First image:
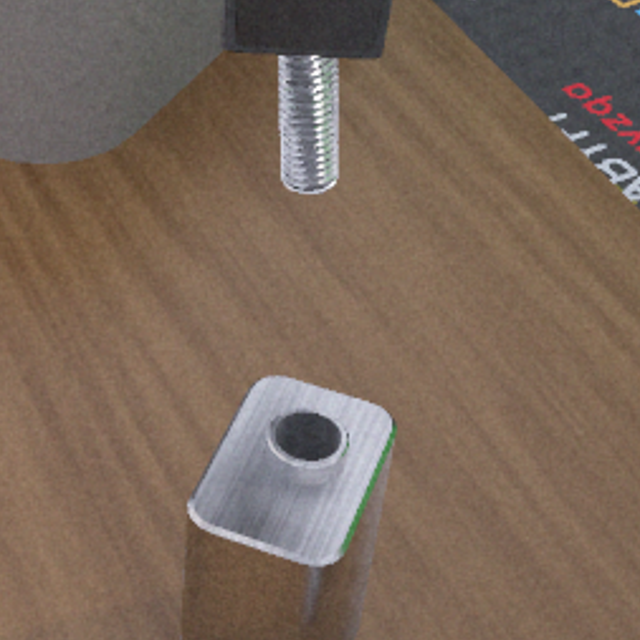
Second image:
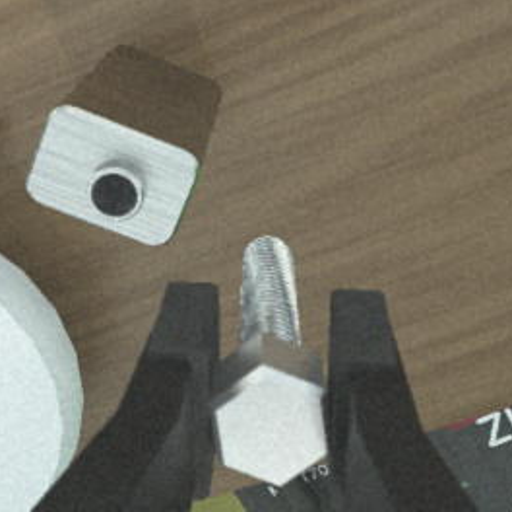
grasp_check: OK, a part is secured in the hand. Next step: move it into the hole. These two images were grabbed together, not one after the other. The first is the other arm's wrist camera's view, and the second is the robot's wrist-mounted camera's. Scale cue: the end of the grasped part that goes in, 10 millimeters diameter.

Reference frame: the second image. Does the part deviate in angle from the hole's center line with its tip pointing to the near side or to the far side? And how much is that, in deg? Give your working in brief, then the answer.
If it were straight, the part would be seen about 31° from end-on
It's seen about 26° from end-on
Its rear end leans 31 - 26 = 5° to the near side, so its tip points to the far side
Answer: far side, 5°

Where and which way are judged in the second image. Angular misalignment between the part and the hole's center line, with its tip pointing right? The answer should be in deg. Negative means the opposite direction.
-1

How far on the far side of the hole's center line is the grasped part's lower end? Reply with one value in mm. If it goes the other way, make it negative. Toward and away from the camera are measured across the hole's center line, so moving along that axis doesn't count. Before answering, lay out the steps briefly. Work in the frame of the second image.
The second image: tip at (267, 258), hole at (114, 195)
The first image: tip at (309, 179), hole at (308, 436)
Let g be the gap along the axis, d the offset away from the second image's camera, and s the offset to the right in the second image
s ≈ 36.0 mm
In the second image it looks -2.6 mm out along the axis: 0.5 g + 0.85 d - 0.18 s = -2.6
In the first image it looks 44.8 mm out along the axis: 0.68 g - 0.1 d + 0.72 s = 44.8
Solving: g = 26.2 mm, d = -10.8 mm
Answer: -10.8
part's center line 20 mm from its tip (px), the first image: (308, 82)
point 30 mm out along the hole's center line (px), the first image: (325, 307)
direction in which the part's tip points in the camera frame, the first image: [0.09, 0.74, 0.67]
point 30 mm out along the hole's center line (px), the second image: (77, 264)
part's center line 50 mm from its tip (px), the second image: (271, 431)
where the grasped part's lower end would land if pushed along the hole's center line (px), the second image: (271, 198)
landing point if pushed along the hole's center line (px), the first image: (296, 288)

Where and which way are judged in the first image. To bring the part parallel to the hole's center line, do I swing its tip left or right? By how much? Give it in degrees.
left, 6°

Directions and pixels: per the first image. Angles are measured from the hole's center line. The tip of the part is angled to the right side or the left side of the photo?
It is angled to the right side.
